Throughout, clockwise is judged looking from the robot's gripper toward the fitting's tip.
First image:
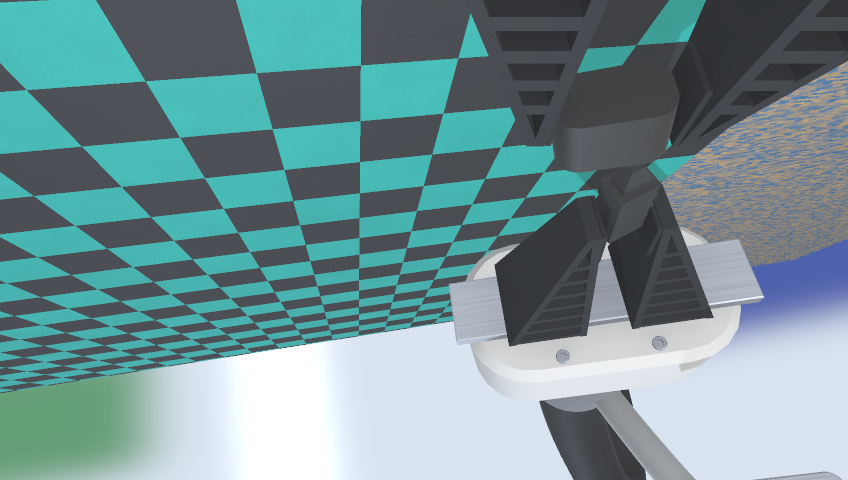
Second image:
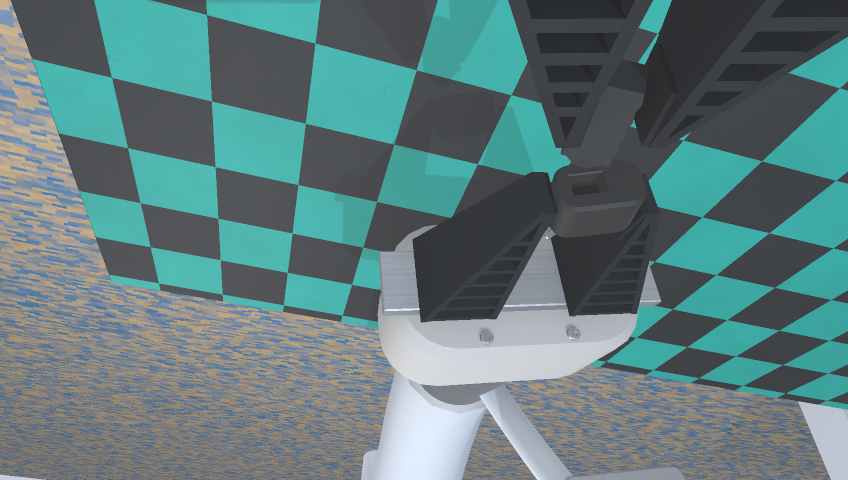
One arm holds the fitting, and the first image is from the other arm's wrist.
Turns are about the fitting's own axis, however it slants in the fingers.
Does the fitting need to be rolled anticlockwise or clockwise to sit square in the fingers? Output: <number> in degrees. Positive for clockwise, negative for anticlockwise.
-20
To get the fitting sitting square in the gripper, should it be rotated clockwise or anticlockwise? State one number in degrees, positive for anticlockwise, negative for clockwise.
20
